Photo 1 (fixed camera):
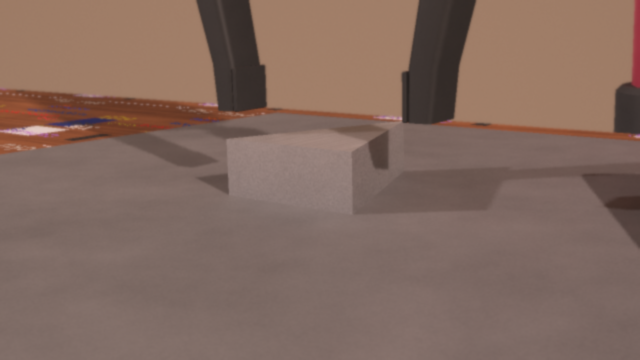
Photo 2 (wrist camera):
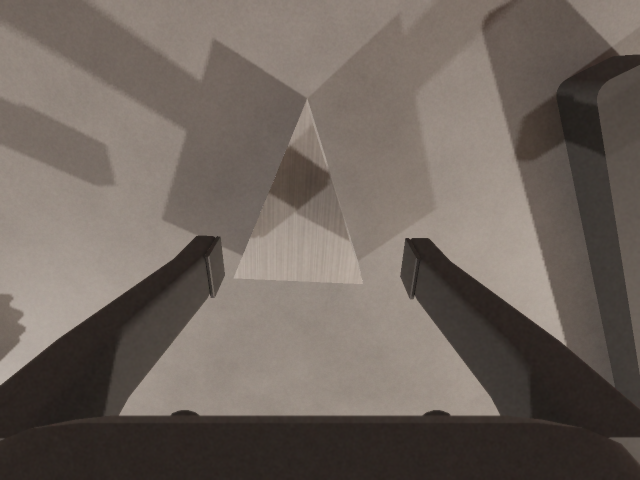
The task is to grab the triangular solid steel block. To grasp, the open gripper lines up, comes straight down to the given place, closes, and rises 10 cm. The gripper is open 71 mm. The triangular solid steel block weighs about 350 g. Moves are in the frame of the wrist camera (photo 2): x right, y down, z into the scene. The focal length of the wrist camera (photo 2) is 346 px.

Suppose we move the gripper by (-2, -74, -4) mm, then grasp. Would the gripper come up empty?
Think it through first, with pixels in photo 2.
Open fingertips: (214, 62) and (400, 65)
Their height above the table: 2 mm
Way in: clear.
Between the pads: nothing. They close 4 mm to the side of it.
Answer: Yes.

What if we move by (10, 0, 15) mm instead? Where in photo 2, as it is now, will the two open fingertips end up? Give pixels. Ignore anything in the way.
(255, 254) and (416, 255)

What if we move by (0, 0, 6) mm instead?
(227, 255) and (398, 256)
